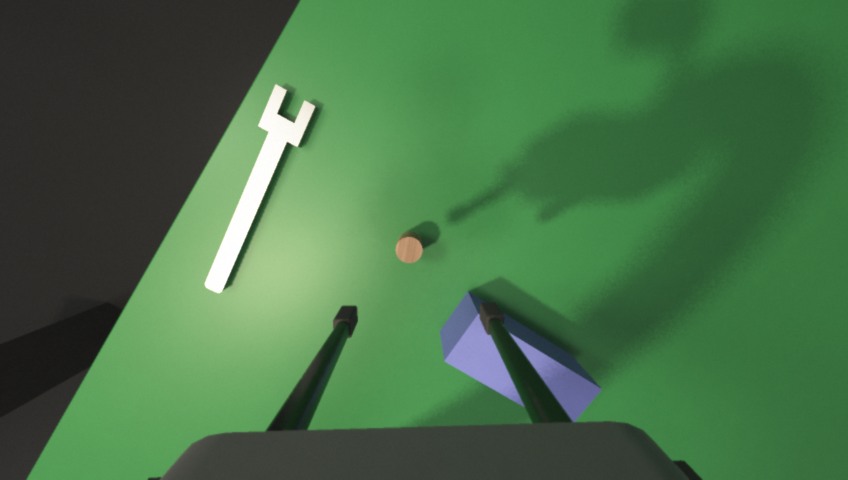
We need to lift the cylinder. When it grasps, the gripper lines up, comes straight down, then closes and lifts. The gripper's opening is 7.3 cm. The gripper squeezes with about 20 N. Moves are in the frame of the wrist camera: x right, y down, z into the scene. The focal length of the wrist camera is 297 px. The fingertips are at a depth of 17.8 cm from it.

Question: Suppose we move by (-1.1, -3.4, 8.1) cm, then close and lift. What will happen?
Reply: The fingers miss it, and close on air.

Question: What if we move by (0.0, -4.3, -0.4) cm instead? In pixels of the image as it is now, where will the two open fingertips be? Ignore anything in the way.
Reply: (356, 241) and (480, 239)

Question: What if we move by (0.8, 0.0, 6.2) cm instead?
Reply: (384, 294) and (474, 293)
